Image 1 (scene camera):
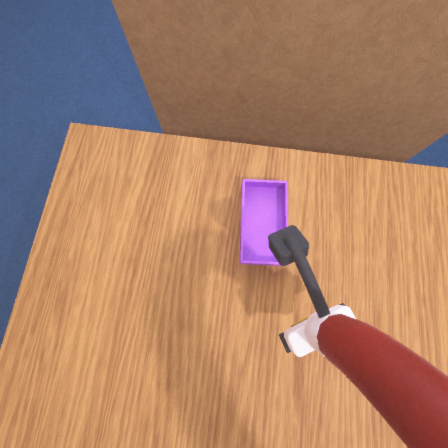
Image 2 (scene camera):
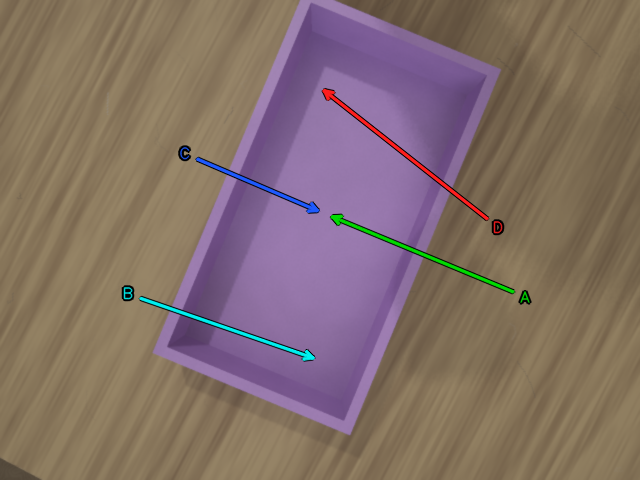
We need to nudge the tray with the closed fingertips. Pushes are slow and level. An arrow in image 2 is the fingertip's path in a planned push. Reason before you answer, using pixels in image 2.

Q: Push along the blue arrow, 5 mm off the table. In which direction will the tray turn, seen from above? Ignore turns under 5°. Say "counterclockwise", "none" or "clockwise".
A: Center of mass: (326, 213)
Path: (197, 159) to (317, 210)
The line of the push goes through the center of mass.
That leaves almost no lever to turn it.
Answer: none
